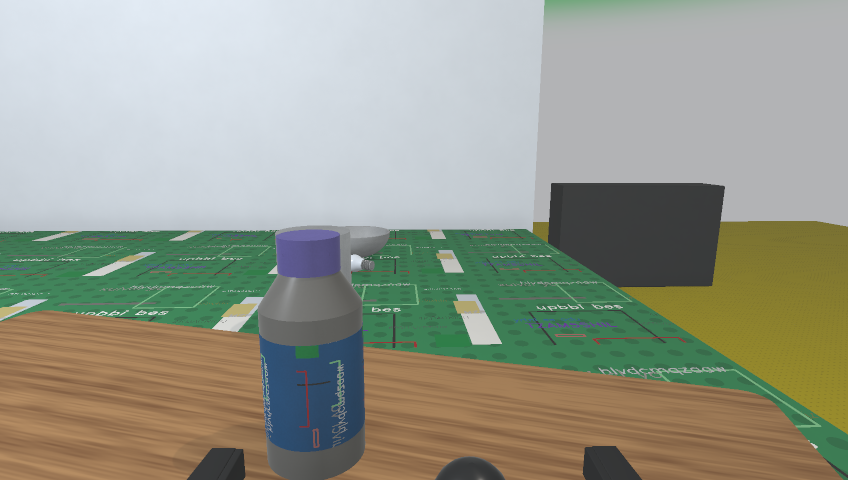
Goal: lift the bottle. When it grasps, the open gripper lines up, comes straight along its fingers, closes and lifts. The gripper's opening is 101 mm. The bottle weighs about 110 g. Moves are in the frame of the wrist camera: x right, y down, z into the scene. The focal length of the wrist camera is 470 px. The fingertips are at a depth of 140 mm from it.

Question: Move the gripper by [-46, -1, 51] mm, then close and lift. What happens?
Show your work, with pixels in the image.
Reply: Open fingertips: [180, 401] and [429, 400]
Their height above the table: 45 mm
Way in: clear.
Between the pads: nothing. They close 10 mm short of it.
Answer: The fingers miss it, and close on air.

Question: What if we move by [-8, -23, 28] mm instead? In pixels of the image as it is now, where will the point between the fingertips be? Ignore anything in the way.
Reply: [394, 360]

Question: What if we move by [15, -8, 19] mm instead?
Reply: [460, 410]
